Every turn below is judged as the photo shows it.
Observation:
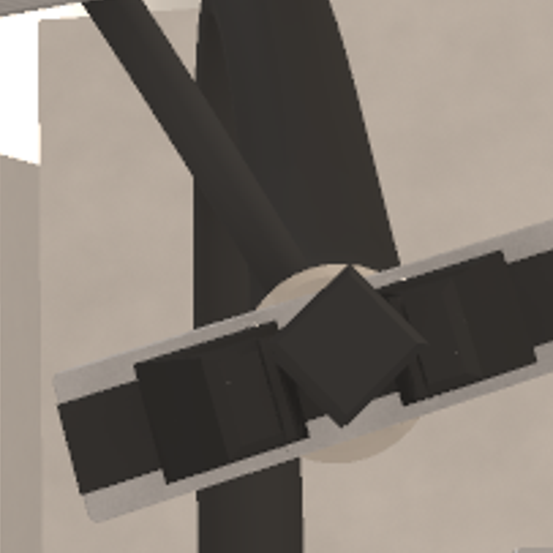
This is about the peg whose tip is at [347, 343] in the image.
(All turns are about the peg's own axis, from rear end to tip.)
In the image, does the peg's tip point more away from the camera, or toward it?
Toward
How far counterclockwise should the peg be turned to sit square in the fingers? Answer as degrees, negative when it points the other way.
-27
